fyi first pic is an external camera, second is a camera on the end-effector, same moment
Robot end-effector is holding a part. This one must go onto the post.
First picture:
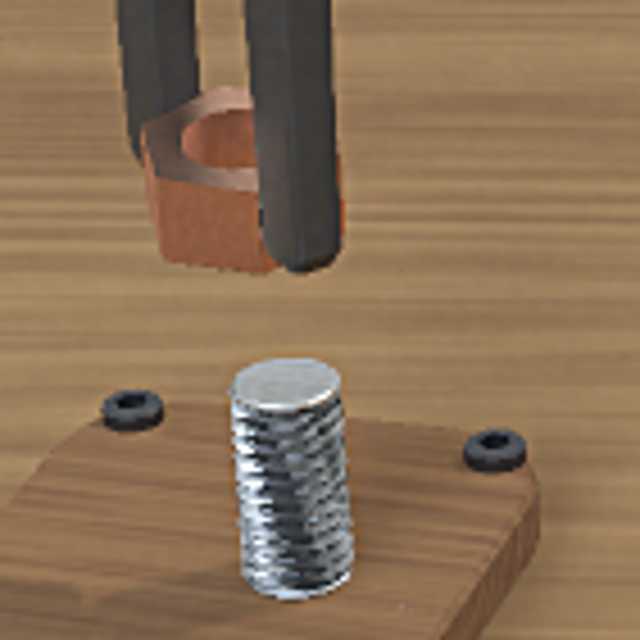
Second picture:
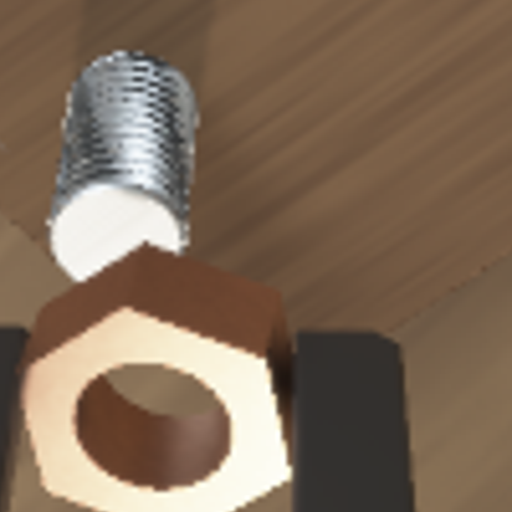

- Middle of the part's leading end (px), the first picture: (246,222)
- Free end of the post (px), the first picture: (284,380)
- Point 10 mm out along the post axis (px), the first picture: (277,277)
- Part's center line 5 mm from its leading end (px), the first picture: (242,173)
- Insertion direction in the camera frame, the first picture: [0.05, 0.93, 0.36]
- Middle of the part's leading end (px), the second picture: (172,354)
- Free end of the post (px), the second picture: (116,242)
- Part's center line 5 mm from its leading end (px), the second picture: (161,396)
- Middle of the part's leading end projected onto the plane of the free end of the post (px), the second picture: (182,240)
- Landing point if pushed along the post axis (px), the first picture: (256,362)
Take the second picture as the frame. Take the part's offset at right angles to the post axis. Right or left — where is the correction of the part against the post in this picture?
Left
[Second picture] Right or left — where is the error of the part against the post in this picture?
Right
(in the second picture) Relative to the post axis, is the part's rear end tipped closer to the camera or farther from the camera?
Closer
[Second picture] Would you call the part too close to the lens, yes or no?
Yes
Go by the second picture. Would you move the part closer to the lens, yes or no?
No
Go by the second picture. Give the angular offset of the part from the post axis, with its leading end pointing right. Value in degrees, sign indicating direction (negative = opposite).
6.1
